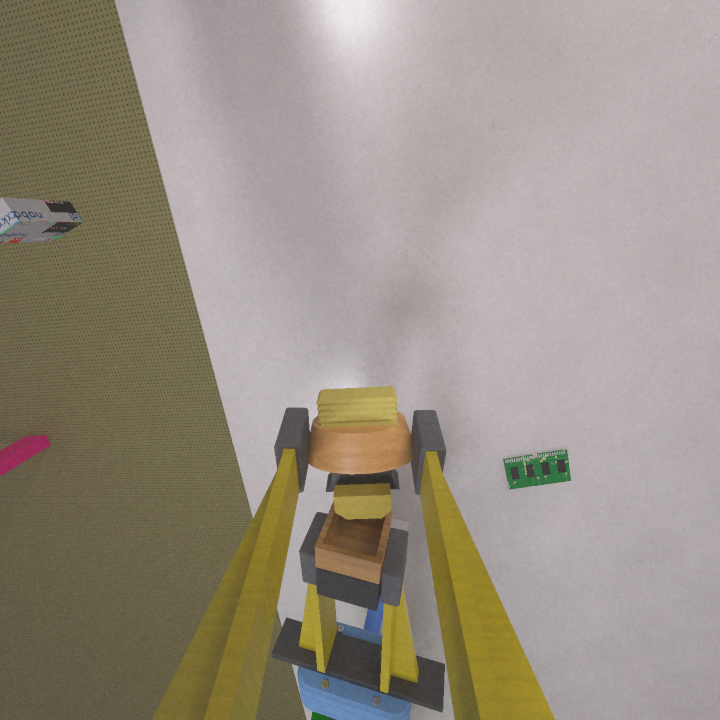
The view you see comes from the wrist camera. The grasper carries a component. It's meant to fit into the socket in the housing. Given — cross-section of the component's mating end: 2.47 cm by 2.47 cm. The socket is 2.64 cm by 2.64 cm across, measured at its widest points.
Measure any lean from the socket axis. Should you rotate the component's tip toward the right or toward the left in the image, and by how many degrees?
Toward the left, 5°

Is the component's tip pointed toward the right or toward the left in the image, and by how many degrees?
Toward the right, 5°

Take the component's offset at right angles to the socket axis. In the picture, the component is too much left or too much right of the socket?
Too much right

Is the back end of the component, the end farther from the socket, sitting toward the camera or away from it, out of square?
Away from it

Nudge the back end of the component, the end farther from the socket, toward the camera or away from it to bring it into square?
Toward the camera

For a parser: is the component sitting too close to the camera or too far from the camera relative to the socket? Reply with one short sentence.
It is too close to the camera.

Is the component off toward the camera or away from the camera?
toward the camera

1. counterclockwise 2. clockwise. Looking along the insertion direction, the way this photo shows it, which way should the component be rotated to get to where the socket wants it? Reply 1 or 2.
2

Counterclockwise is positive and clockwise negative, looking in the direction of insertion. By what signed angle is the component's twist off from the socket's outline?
+14°

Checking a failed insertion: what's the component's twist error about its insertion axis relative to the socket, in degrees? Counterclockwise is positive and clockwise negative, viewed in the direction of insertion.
14°
